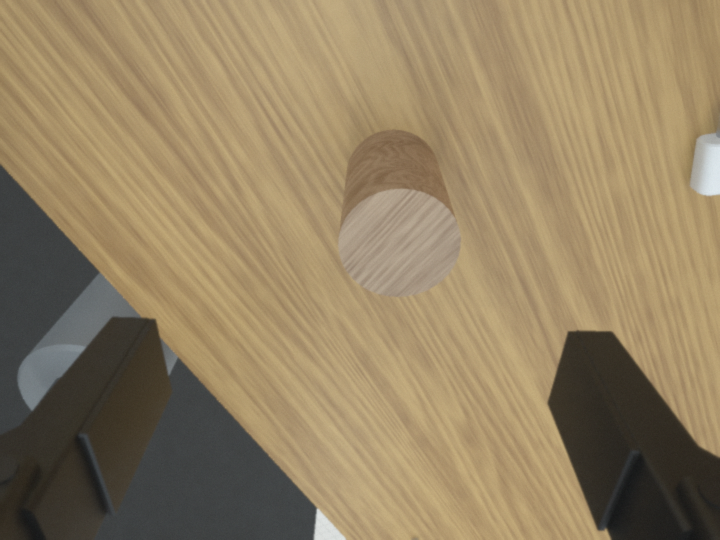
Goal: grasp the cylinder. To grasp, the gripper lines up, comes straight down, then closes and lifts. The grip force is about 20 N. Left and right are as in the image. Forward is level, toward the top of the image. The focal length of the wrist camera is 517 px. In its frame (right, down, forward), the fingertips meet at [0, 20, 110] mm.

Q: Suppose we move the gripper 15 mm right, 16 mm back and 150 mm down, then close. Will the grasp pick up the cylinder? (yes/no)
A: yes
